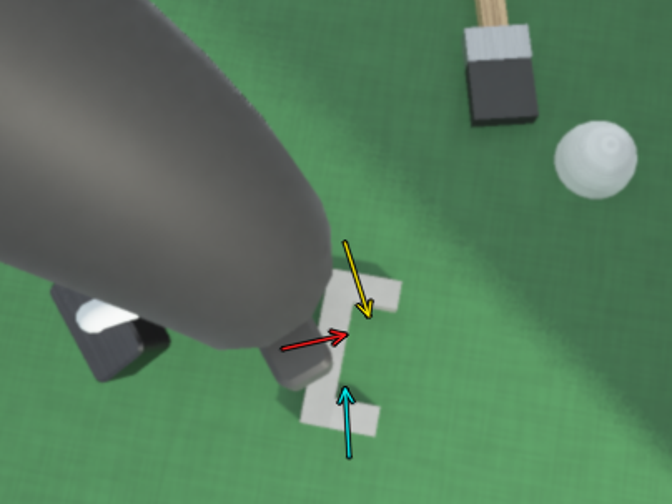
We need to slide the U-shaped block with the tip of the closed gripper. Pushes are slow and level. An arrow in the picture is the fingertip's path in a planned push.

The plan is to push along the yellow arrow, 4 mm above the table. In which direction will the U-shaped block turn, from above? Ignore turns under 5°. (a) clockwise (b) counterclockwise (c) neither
a

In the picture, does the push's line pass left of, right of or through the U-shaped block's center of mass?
Right of it

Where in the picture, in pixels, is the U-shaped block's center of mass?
(343, 349)

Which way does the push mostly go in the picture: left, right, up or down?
down

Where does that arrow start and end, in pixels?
From (344, 242) to (368, 315)
